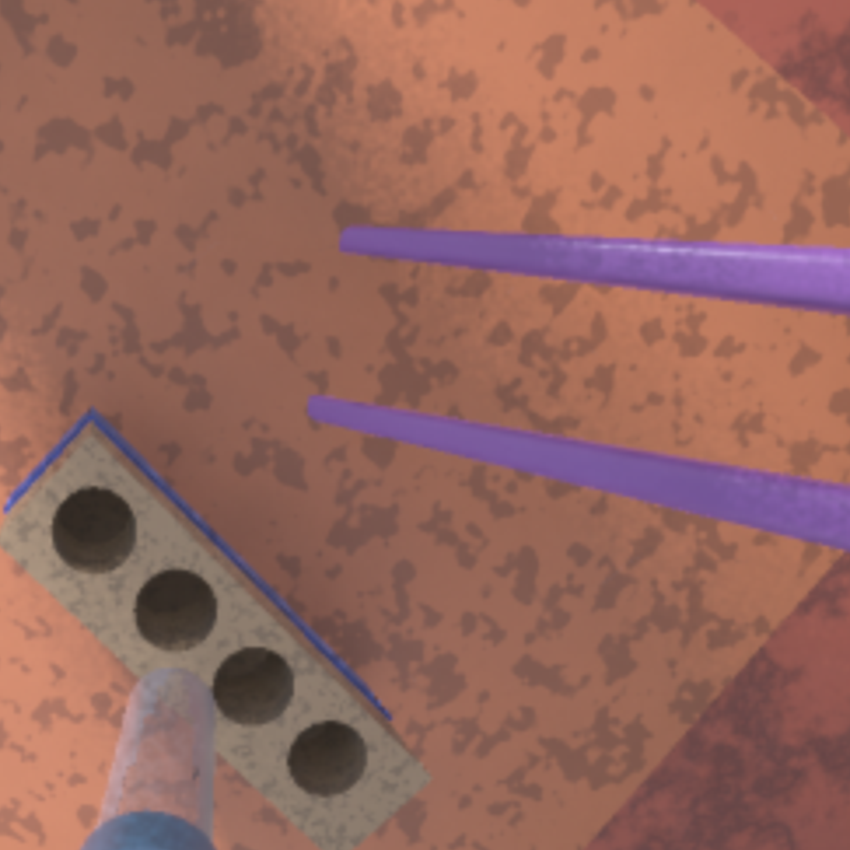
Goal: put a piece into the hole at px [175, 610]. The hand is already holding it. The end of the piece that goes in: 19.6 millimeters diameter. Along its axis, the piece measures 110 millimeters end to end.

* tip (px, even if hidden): [171, 708]
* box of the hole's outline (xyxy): [134, 568, 217, 652]
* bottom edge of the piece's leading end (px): [170, 746]
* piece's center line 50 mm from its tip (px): [161, 783]
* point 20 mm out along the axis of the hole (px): [180, 628]
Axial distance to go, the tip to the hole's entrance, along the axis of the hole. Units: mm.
Hard to tell when looking along the axis: roughly 19 to 52 mm. A side view would help.
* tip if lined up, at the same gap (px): [188, 653]
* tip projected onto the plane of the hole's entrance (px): [161, 660]
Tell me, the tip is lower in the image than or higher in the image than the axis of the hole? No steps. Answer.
lower
